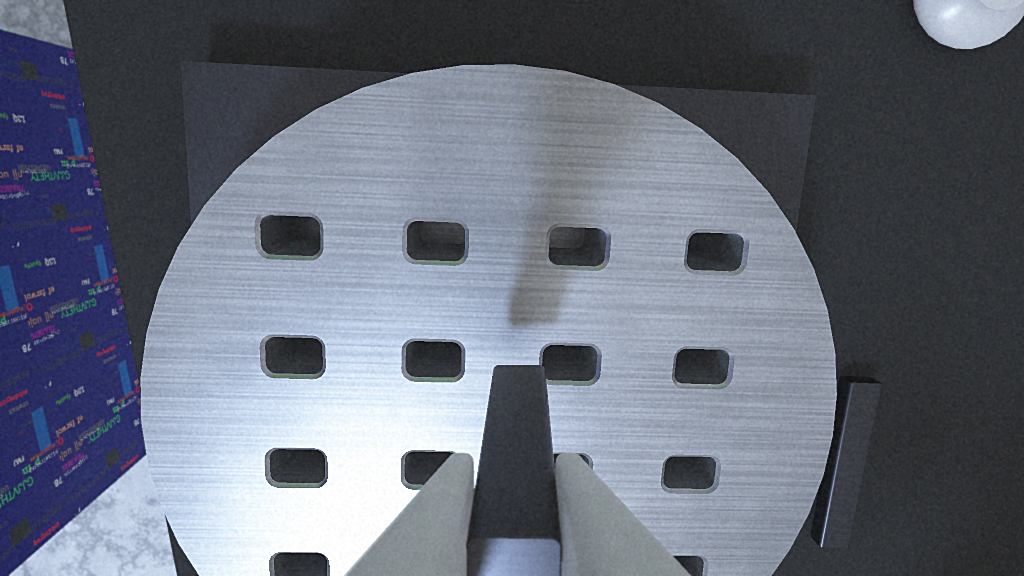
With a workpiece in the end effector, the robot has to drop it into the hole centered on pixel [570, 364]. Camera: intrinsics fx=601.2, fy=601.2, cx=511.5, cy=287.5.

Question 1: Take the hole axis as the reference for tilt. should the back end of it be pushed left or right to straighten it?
right
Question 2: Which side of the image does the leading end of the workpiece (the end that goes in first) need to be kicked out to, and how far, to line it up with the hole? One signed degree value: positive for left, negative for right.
3.9°
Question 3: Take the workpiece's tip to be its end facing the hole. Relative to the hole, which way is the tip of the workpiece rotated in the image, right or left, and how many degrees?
Right, 3.9 degrees
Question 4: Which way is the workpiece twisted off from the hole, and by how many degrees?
Counterclockwise, 2.6°
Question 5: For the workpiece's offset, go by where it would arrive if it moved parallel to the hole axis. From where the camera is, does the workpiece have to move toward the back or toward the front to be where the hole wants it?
back
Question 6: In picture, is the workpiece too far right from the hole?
No
